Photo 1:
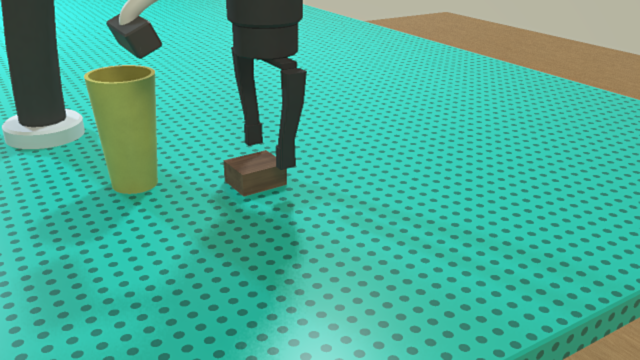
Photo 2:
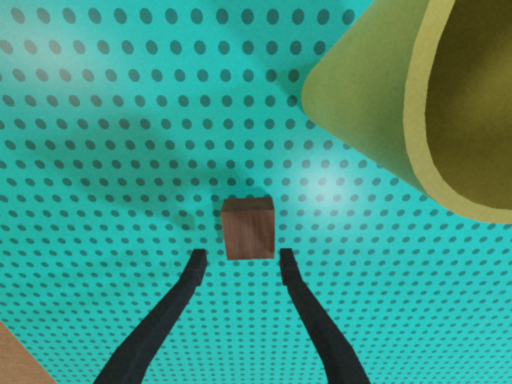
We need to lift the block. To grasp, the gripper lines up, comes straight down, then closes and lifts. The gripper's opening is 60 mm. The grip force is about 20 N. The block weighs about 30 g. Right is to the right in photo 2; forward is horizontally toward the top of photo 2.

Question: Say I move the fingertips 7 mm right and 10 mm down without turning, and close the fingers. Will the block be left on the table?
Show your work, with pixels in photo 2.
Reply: Open fingertips: (217, 247) and (286, 247)
Their height above the table: 21 mm
Way in: clear.
The fingers overlap it by 3 mm from their tips.
Width at the pads: 42 mm
Once gripped, the pads press on it head-on.
Weight: about 30 g
Center of mass: (249, 228), 14 mm horizontally from the middle of where it's gripped
The pads can hold that.
Answer: No.

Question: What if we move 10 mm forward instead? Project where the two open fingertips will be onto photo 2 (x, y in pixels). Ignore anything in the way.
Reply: (205, 247) and (280, 246)

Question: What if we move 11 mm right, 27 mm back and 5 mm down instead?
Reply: (224, 275) and (289, 274)

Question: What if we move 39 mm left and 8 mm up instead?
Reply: (154, 263) and (230, 263)

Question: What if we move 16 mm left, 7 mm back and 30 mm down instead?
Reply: (198, 239) and (259, 238)

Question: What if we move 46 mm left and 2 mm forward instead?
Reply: (150, 254) and (224, 254)
